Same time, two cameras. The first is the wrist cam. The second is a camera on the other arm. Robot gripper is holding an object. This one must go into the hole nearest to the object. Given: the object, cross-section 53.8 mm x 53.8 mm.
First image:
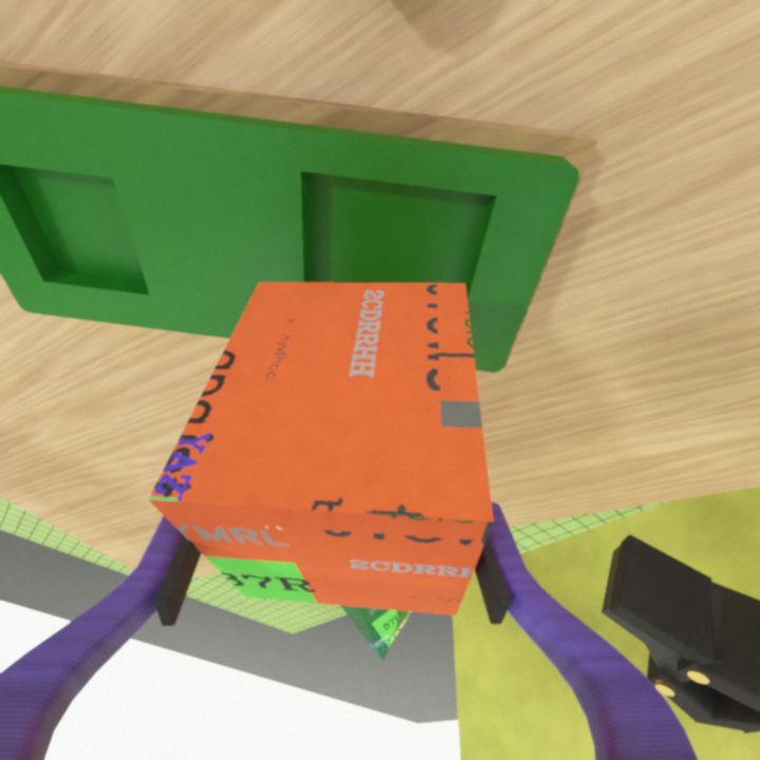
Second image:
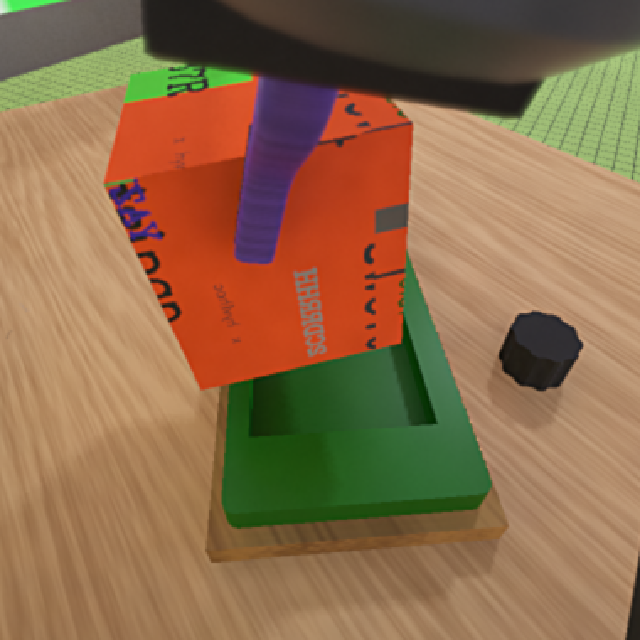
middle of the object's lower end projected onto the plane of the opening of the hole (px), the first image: [373, 313]
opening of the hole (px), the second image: [333, 354]

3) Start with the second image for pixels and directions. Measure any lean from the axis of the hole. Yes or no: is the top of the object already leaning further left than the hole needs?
yes
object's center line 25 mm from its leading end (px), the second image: [273, 231]
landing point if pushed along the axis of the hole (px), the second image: [288, 349]

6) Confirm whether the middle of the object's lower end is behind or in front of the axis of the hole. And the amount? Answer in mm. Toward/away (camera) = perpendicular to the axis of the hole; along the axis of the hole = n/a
behind, 2 mm

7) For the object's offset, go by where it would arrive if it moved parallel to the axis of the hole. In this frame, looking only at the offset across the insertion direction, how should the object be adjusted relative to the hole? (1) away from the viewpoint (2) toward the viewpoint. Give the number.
2
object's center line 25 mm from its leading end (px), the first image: [356, 423]
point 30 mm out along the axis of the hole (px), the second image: [337, 291]
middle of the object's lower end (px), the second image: [285, 295]
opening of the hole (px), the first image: [387, 275]

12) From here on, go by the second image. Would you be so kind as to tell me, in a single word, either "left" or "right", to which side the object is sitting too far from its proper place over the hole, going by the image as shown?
left

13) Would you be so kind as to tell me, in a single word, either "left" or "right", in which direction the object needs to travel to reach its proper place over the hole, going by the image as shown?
right
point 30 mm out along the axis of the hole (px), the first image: [380, 324]
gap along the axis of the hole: 26 mm
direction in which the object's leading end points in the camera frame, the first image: [0.09, -0.73, 0.67]
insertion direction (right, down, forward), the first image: [0.09, -0.66, 0.75]

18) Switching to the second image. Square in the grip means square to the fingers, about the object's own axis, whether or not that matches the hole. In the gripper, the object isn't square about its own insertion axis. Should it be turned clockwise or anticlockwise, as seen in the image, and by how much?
clockwise, 8°

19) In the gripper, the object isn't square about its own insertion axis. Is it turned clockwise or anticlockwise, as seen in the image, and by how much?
anticlockwise, 8°

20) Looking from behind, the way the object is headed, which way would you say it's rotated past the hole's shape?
Counterclockwise.
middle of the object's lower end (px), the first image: [366, 358]

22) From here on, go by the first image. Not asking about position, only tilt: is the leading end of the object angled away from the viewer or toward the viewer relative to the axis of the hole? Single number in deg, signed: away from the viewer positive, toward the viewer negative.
-6
